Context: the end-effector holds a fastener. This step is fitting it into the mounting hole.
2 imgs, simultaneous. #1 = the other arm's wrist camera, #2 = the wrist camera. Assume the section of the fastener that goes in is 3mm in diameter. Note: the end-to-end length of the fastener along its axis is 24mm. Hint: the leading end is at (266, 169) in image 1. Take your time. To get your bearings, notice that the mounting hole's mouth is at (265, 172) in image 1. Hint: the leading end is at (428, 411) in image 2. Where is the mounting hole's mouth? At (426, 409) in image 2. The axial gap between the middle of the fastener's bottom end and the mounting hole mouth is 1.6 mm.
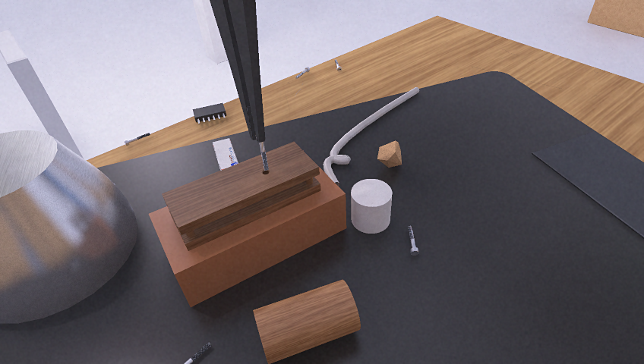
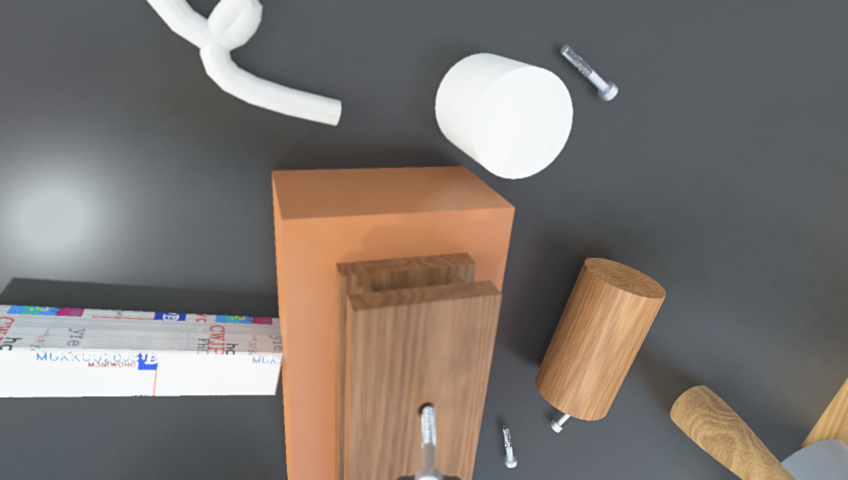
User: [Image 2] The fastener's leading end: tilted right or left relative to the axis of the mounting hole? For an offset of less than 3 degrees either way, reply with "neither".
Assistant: right

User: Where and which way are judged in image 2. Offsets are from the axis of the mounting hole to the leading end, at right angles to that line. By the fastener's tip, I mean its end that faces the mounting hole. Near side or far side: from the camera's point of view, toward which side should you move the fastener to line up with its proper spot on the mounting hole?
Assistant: Far side

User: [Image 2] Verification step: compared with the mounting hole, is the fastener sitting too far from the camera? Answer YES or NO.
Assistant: NO

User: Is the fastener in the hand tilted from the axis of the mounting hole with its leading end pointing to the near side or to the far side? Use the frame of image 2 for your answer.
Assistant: far side

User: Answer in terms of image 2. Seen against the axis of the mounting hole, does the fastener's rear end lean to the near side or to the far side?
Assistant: near side
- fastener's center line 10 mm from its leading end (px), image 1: (263, 155)
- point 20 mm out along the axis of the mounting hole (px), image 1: (261, 147)
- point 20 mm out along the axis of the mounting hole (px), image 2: (456, 476)
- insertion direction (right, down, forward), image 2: [-0.32, -0.43, 0.85]
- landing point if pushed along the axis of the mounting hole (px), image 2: (426, 407)
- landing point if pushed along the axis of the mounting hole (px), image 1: (266, 171)
